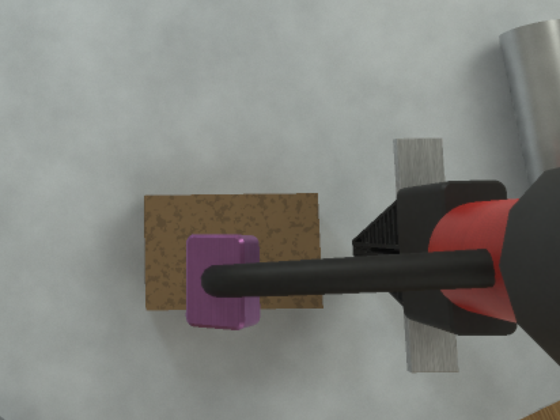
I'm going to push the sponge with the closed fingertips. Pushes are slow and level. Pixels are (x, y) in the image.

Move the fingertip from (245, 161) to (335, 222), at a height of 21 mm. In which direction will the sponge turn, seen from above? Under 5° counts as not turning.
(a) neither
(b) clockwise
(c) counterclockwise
b
